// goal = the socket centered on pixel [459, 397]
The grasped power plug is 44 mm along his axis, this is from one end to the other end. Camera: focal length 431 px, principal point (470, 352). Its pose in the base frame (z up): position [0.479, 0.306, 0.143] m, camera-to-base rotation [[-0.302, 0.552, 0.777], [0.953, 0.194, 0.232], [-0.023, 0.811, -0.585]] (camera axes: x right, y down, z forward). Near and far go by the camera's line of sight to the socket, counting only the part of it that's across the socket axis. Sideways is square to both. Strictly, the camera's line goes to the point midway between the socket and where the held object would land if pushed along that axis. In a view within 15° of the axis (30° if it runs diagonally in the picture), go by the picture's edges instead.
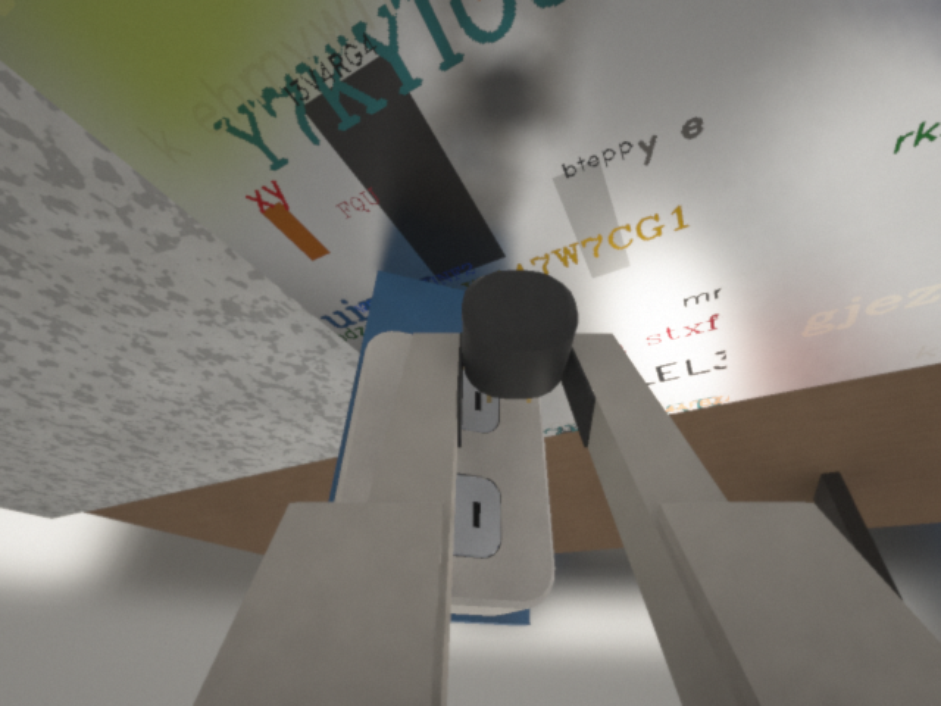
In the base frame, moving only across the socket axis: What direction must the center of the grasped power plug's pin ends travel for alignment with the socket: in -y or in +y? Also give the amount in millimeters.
-y, 14.8 mm
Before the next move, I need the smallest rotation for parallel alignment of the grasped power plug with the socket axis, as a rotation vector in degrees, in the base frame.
[0, 2, -18]
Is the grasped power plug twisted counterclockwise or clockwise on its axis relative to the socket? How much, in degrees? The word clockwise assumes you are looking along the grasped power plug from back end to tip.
Counterclockwise, 1°
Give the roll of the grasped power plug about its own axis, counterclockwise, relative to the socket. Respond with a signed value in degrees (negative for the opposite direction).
+1
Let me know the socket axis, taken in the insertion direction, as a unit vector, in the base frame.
[1.00, 0.00, 0.00]
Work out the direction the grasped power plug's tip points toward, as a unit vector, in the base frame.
[0.95, 0.30, 0.04]
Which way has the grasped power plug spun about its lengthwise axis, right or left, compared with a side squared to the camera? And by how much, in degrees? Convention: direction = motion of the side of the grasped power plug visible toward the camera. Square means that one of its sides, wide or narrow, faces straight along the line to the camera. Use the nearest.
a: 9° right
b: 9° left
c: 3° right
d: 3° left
a
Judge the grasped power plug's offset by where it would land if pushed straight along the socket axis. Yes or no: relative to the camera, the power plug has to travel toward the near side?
Yes
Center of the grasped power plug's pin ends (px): (508, 395)
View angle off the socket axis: 33°
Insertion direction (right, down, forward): [-0.30, 0.55, 0.78]
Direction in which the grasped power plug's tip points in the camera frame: [0.00, 0.62, 0.79]
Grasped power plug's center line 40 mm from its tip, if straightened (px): (566, 320)
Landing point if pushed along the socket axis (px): (501, 403)
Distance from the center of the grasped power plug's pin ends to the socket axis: 14.8 mm
